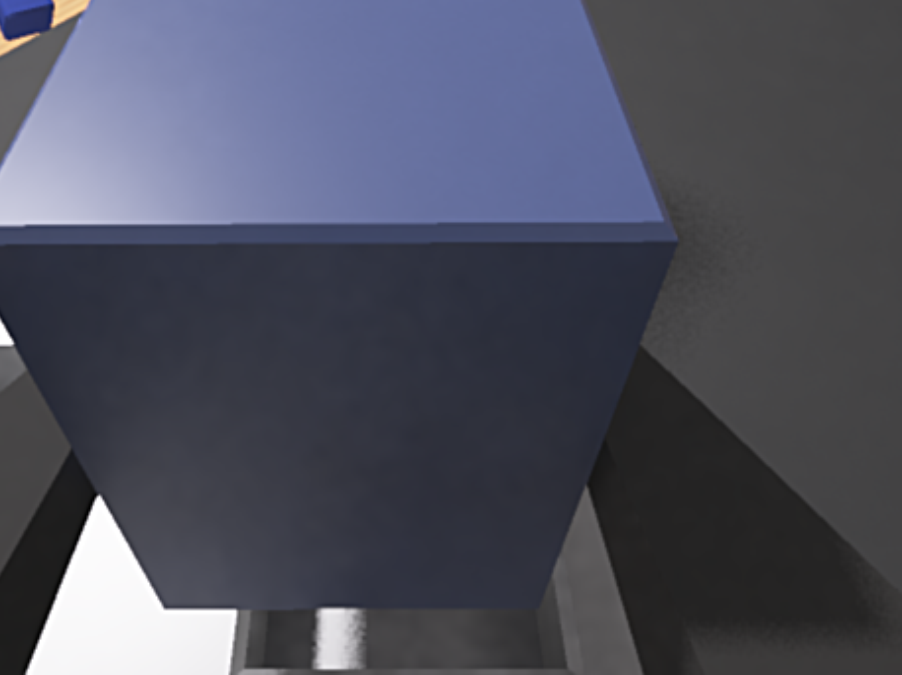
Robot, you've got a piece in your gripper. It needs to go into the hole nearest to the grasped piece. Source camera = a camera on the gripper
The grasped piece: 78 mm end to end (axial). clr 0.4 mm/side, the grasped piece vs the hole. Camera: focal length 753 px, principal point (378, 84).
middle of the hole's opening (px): (402, 492)
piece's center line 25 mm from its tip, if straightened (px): (350, 341)

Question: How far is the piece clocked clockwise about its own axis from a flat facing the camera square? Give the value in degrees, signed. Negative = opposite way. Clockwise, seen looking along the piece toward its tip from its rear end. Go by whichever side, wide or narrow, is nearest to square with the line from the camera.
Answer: 5

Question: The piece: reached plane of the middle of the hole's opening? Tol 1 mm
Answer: no
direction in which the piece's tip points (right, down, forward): [0.01, 0.77, 0.63]

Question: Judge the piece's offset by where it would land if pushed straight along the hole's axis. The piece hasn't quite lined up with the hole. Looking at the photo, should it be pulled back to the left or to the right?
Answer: It should be pulled back to the right.

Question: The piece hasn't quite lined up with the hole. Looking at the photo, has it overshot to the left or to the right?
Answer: It has overshot to the left.

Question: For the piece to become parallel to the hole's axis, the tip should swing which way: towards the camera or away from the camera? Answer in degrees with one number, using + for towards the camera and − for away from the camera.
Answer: 0
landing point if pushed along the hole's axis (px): (359, 494)
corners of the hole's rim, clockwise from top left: (276, 364), (521, 363), (569, 665), (242, 665)

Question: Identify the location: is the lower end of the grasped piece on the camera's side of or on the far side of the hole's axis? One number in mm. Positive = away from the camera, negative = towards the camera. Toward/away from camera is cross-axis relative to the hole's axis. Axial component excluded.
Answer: -0.1
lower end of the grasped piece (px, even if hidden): (355, 427)
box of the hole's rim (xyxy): [242, 363, 569, 665]
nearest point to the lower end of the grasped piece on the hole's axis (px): (404, 426)
